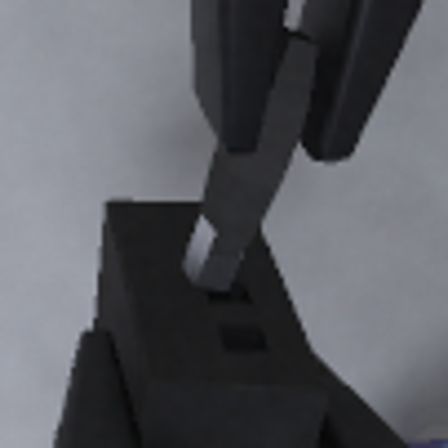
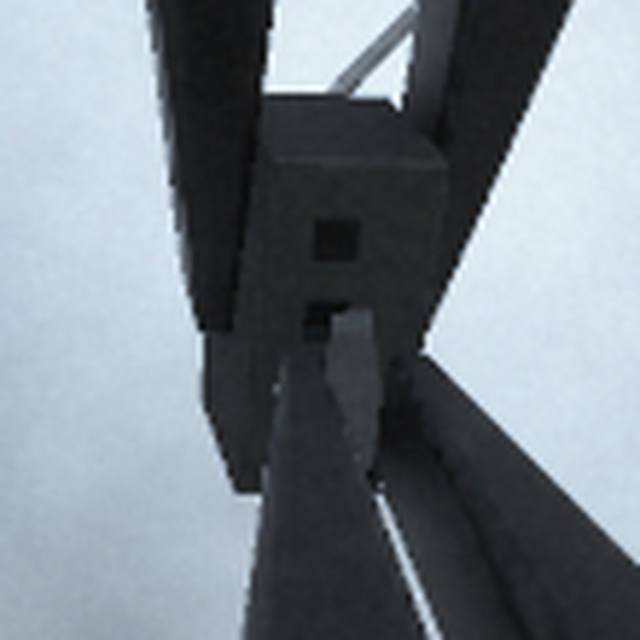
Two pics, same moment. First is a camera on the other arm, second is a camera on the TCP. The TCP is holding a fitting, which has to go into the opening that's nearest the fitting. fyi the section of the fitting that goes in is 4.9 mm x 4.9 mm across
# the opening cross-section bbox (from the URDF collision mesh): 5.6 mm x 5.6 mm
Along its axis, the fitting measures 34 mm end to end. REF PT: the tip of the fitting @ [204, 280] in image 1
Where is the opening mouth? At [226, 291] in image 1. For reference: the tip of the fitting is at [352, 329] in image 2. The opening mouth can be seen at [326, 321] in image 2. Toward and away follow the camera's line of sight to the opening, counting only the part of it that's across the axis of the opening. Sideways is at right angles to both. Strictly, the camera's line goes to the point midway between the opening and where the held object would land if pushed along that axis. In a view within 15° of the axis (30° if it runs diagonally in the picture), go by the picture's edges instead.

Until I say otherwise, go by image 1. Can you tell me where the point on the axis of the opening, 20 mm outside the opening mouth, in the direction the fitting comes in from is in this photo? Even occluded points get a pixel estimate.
[248, 150]

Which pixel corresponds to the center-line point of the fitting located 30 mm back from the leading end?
[286, 63]

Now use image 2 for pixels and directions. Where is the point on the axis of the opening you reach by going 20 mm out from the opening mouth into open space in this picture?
[369, 397]

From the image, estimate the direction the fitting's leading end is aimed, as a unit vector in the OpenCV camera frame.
[0.18, -0.54, 0.83]

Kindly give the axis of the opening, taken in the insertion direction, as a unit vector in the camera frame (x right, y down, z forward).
[-0.07, -0.48, 0.88]

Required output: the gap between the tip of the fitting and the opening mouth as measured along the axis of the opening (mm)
1.2 mm

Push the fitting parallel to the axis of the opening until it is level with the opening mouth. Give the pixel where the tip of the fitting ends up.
[349, 325]

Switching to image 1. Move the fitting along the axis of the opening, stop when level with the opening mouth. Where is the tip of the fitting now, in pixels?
[203, 288]

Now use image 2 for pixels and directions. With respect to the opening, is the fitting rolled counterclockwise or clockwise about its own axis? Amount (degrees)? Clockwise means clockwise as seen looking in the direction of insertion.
Can't tell exactly from this view: somewhere between 1° clockwise and 32° counterclockwise. A closer look or another angle would help.

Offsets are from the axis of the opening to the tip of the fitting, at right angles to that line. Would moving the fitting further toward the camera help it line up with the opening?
Yes

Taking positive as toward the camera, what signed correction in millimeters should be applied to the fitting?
+2.2 mm

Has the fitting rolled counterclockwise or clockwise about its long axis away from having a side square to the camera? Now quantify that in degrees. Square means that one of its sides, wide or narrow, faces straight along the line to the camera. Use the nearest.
Unclear from this view: somewhere between 14° clockwise and 24° counterclockwise. A closer look or another angle would help.

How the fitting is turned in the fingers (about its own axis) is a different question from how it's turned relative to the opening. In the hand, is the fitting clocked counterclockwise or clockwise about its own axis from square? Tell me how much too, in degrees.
Can't tell exactly from this view: somewhere between 1° counterclockwise and 35° counterclockwise. I'd look again from closer, or from another side.

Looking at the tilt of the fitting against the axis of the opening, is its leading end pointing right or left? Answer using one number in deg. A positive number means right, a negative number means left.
14

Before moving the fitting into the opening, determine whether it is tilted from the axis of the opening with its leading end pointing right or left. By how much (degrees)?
right, 14°

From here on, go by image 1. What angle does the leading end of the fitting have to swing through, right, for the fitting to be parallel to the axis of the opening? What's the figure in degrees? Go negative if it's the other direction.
12
